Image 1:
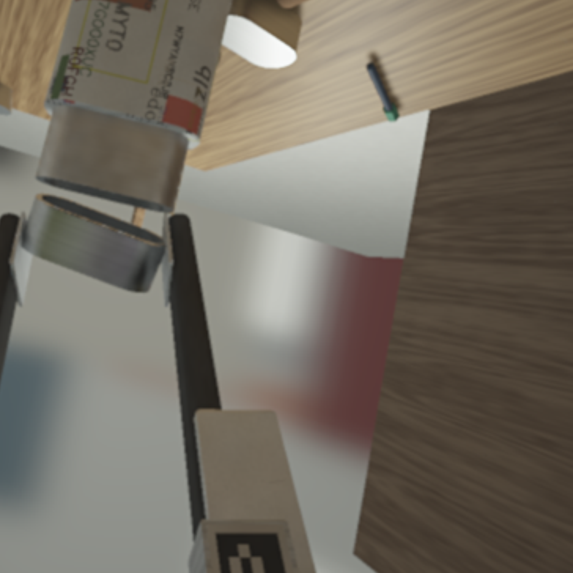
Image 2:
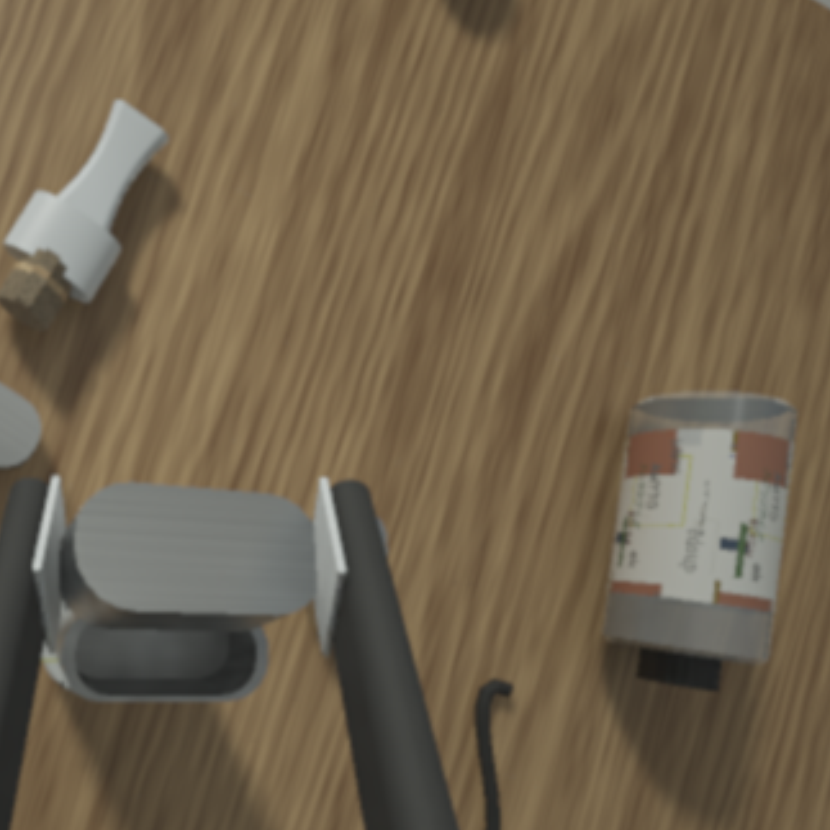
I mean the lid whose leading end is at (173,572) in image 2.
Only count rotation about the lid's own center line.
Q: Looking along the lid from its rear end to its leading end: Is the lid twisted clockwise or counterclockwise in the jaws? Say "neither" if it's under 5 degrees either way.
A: neither
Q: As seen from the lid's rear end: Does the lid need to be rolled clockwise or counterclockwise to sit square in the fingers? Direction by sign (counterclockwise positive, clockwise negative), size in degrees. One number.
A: -3
